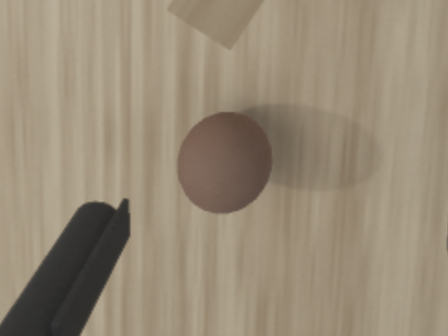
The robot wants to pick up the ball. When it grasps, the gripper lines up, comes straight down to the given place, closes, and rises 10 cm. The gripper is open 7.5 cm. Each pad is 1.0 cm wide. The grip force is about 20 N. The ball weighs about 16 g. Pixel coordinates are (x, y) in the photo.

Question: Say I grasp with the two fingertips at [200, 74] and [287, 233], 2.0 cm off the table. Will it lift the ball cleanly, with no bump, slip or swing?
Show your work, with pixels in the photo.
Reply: Way in: clear.
The fingers overlap it by 1.7 cm from their tips.
Width at the pads: 3.5 cm
Once gripped, the pads press on it about 15° from head-on.
Weight: about 16 g
Center of mass: [225, 161], 0.9 cm horizontally from the middle of where it's gripped
The pads can hold that.
Answer: Yes
